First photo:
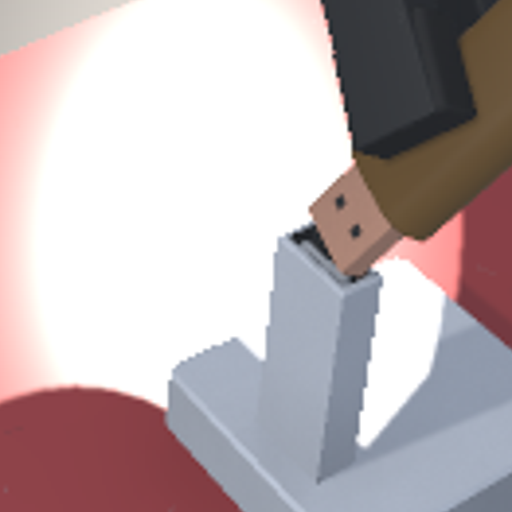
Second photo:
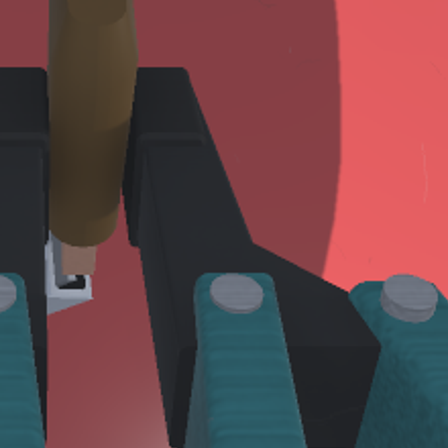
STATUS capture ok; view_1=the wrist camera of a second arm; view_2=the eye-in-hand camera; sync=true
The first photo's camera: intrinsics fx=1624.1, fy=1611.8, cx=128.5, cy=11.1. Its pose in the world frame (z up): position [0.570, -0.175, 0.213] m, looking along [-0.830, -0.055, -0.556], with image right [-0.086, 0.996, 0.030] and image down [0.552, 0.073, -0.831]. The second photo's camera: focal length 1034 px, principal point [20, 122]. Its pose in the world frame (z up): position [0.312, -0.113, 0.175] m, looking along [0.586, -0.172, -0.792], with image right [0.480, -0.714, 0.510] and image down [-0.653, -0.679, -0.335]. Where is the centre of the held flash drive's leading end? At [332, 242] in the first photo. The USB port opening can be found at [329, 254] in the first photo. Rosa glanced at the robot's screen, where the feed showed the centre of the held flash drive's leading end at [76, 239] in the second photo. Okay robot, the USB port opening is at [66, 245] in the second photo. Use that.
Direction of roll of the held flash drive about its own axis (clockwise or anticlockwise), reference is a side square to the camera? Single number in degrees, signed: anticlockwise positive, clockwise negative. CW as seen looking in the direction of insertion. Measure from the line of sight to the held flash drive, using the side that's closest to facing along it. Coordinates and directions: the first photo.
-31.6
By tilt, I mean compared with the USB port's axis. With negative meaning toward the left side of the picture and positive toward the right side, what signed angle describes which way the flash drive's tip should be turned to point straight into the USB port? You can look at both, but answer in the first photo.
+33.8°
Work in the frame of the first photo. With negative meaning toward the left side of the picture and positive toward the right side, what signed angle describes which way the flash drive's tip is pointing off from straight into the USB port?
-33.8°
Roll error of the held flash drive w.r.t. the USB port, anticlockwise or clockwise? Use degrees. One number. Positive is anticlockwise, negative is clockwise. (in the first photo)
-9.7
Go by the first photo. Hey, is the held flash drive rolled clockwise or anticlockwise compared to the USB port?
Clockwise
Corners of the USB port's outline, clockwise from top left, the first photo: [287, 236], [315, 223], [372, 273], [344, 287]
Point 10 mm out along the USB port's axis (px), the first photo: [336, 202]
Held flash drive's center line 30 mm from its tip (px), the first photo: [475, 110]
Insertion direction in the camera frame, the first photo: [-0.03, 0.83, 0.56]
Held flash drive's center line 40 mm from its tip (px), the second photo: [91, 47]
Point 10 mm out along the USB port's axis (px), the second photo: [106, 228]
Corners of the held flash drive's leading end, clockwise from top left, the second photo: [59, 205], [90, 205], [93, 276], [61, 276]
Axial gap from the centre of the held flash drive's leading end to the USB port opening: 2.5 mm
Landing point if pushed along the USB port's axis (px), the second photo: [66, 244]
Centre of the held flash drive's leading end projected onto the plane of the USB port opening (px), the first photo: [330, 255]
